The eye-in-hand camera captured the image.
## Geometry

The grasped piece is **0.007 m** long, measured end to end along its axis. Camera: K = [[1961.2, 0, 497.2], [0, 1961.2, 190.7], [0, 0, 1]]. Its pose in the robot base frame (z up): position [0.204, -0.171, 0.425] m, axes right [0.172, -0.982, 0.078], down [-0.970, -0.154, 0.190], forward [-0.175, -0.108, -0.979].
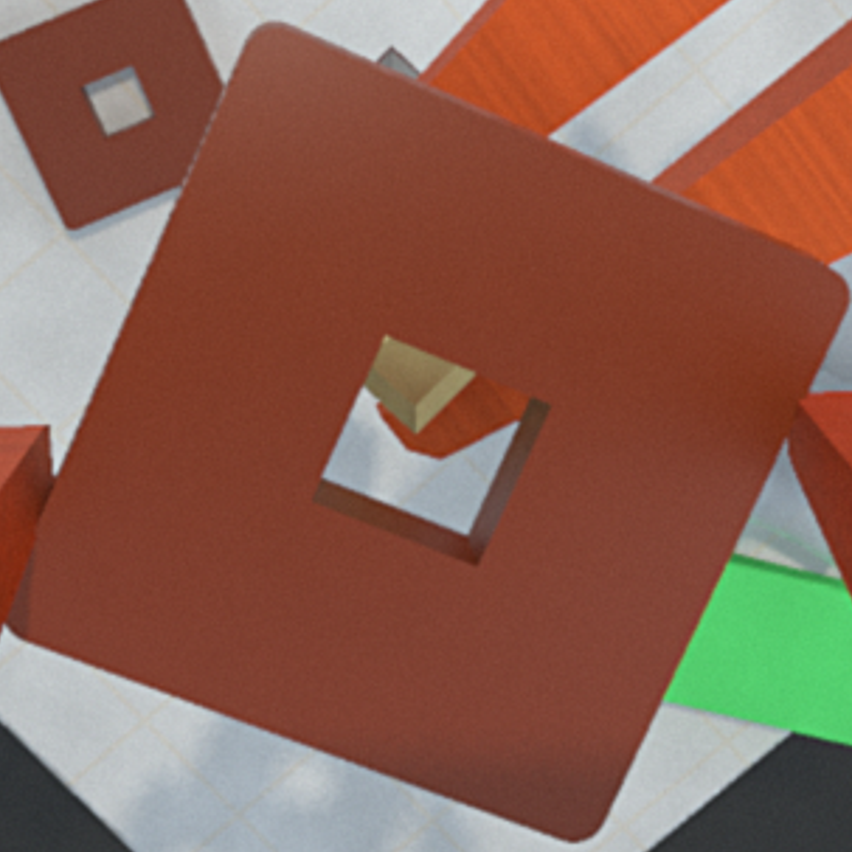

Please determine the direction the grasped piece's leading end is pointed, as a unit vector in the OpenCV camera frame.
[-0.12, -0.16, 0.98]
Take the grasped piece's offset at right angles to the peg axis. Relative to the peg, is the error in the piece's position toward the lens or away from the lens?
Away from the lens
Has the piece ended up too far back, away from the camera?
Yes
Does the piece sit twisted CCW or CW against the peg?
It sits twisted 20° CCW.
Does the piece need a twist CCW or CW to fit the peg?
It needs a 20° twist CW.
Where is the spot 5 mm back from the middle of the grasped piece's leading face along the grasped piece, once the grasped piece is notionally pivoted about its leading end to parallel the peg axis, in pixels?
[426, 449]
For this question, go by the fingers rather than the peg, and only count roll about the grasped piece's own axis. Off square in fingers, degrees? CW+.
+26°
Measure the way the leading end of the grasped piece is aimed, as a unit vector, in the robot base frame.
[-0.04, 0.04, -1.00]
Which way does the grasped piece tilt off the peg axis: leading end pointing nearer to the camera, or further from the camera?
Further
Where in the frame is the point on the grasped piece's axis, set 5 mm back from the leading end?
[430, 446]
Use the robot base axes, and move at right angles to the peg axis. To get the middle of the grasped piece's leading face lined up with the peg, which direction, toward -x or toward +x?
+x
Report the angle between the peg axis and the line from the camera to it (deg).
17 degrees
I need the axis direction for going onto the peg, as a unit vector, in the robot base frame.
[0.02, -0.01, -1.00]
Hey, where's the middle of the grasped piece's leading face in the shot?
[423, 425]
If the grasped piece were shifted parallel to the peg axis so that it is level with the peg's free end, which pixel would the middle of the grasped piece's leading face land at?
[419, 379]
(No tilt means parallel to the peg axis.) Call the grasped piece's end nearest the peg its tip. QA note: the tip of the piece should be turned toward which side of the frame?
Right
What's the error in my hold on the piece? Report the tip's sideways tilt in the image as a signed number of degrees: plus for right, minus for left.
-3°
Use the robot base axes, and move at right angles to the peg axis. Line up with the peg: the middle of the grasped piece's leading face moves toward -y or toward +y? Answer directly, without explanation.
+y
